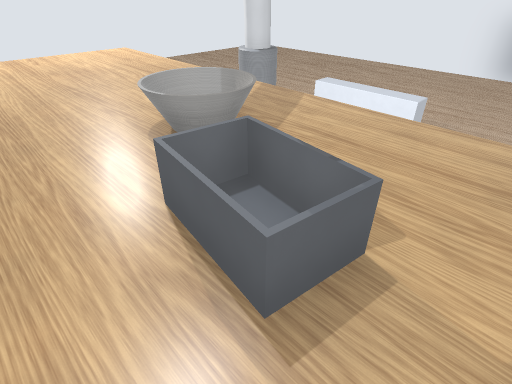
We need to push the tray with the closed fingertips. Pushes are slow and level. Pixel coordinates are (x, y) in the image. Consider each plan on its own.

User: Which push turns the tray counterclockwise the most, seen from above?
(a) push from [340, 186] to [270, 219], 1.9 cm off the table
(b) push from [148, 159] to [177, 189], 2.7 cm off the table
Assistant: (b)

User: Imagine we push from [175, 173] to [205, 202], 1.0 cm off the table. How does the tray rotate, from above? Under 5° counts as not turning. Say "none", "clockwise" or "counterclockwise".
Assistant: counterclockwise

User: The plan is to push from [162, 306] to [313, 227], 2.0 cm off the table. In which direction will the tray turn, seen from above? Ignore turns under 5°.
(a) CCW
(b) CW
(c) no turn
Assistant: a
